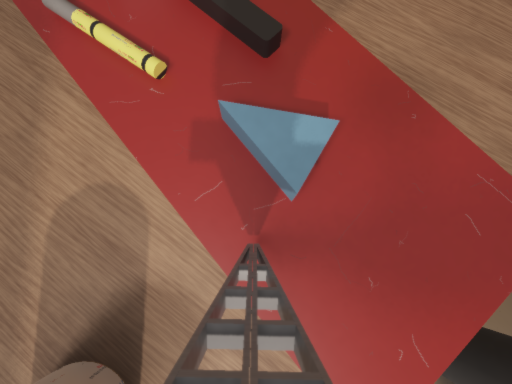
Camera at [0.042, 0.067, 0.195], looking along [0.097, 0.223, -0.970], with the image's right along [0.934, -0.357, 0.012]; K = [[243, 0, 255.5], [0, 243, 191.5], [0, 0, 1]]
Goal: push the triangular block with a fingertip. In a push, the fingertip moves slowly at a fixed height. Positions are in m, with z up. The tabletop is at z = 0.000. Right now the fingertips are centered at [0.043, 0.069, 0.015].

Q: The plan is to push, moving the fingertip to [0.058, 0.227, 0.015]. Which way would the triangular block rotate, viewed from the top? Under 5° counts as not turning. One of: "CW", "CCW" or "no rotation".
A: no rotation

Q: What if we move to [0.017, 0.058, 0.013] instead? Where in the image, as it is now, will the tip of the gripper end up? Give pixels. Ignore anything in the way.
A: [223, 277]
